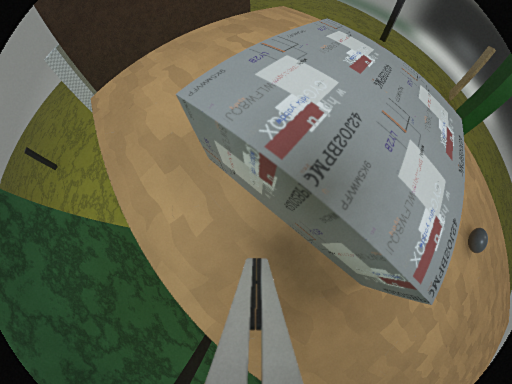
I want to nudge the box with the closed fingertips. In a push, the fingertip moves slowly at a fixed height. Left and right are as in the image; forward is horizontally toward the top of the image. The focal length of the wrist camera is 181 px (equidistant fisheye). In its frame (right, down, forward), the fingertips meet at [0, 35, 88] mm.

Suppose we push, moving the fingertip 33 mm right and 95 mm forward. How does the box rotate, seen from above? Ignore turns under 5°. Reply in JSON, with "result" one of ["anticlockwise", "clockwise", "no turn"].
{"result": "clockwise"}
